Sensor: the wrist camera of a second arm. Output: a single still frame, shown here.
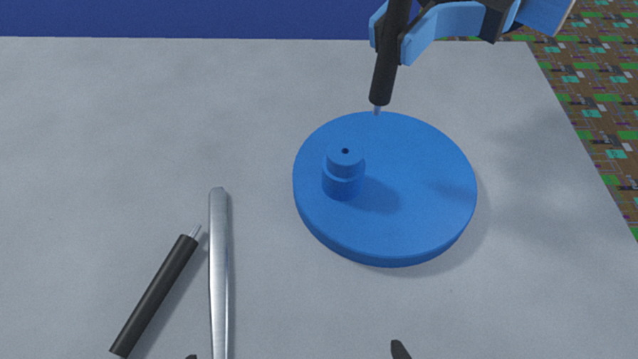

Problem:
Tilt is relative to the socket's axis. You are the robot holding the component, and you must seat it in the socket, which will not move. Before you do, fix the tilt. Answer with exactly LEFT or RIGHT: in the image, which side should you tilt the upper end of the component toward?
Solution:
LEFT

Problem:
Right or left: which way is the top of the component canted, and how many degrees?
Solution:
Right, 2 degrees

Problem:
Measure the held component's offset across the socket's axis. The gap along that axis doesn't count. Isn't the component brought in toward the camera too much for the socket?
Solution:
No

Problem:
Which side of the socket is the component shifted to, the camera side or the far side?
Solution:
The far side, 16 mm.

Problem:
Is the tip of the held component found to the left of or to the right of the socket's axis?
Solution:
right

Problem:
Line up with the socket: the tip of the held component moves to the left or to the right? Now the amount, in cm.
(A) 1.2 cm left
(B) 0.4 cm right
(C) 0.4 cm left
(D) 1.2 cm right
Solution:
A

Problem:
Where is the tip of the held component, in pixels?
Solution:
(376, 113)

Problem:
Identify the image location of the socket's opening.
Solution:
(345, 150)

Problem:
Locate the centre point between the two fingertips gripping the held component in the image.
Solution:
(387, 46)

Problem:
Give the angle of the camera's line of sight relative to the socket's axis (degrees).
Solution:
41°

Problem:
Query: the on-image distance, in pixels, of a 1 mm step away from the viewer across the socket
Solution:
1.6

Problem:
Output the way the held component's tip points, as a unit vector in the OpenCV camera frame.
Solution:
[-0.05, 0.59, 0.81]

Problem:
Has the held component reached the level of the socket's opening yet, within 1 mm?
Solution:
no

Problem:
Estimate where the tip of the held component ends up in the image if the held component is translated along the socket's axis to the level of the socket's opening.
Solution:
(373, 129)
